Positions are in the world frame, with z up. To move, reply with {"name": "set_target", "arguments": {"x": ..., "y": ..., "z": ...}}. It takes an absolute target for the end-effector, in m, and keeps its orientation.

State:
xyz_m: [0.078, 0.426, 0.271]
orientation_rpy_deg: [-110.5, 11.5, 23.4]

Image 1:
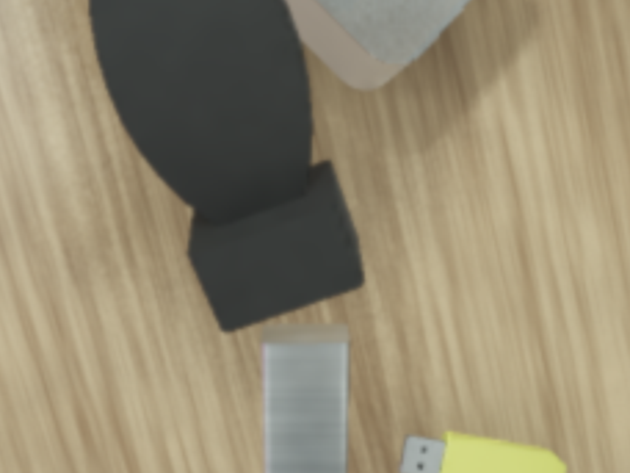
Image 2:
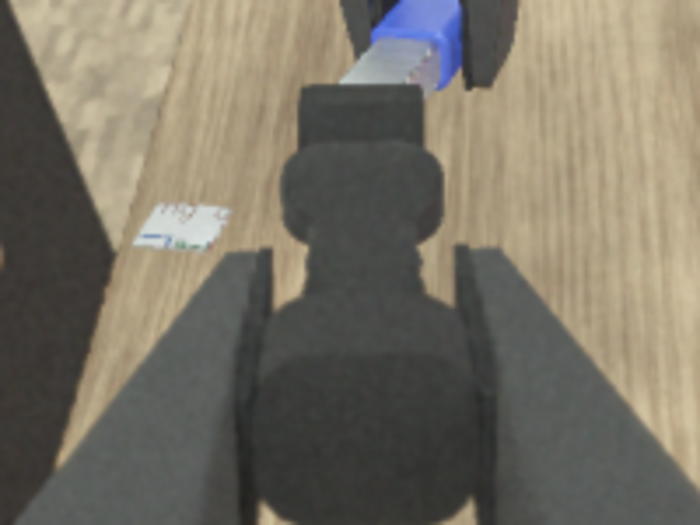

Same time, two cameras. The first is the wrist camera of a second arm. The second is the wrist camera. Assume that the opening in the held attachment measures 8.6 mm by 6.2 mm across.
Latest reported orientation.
[-110.5, 11.5, 23.4]
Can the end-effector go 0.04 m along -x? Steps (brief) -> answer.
Now at [0.078, 0.426, 0.271]
Move by [-0.040, 0.000, 0.000]
x: 0.078 - 0.040 = 0.038
y: 0.426 + 0.000 = 0.426
z: 0.271 + 0.000 = 0.271
=> {"name": "set_target", "arguments": {"x": 0.038, "y": 0.426, "z": 0.271}}
